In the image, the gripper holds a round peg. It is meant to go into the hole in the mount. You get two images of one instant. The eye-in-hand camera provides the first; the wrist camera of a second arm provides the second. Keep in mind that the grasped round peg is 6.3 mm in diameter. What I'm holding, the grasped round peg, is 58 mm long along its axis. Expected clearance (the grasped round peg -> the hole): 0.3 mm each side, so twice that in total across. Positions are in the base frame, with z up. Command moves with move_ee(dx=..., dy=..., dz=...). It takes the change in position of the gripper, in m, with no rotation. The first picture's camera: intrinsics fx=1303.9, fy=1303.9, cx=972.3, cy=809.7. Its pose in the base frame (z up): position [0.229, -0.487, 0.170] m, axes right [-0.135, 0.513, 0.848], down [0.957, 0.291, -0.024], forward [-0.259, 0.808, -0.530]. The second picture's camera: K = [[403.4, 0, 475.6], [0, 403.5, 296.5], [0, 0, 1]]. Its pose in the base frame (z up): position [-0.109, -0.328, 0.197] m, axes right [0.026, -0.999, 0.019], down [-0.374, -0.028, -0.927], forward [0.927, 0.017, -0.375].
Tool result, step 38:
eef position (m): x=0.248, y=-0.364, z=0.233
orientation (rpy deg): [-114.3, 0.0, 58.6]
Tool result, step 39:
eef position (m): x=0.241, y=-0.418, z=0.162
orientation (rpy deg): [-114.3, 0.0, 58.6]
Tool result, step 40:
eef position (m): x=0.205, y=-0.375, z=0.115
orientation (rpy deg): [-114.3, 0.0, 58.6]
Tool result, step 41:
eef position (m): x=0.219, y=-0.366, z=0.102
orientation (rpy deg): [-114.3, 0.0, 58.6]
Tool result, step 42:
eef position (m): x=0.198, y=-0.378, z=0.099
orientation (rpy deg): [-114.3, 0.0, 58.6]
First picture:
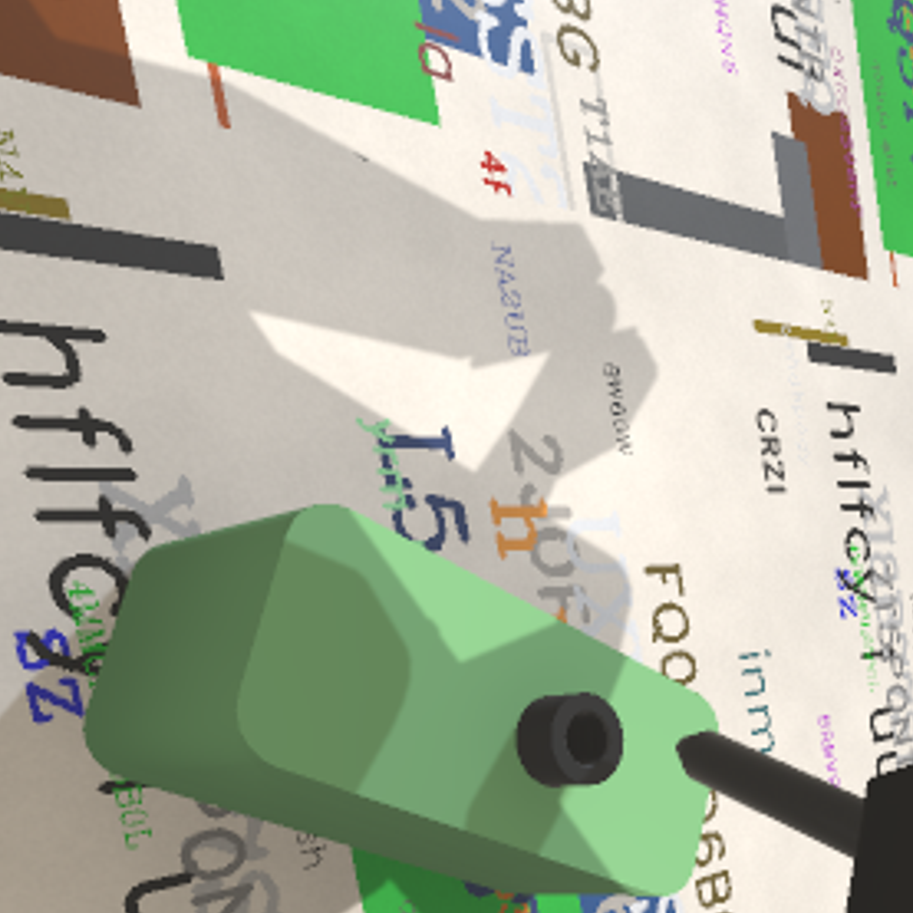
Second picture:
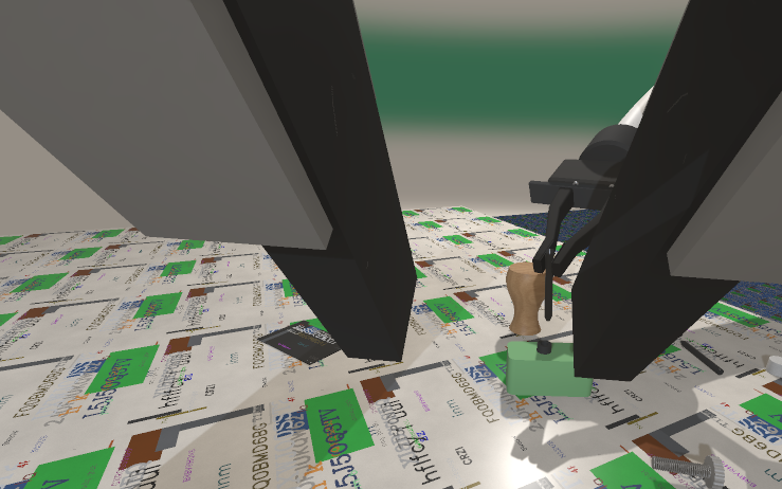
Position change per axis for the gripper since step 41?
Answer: x=-0.021, y=-0.012, z=-0.003

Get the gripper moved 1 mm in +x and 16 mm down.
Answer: move_ee(dx=0.001, dy=0.000, dz=-0.016)
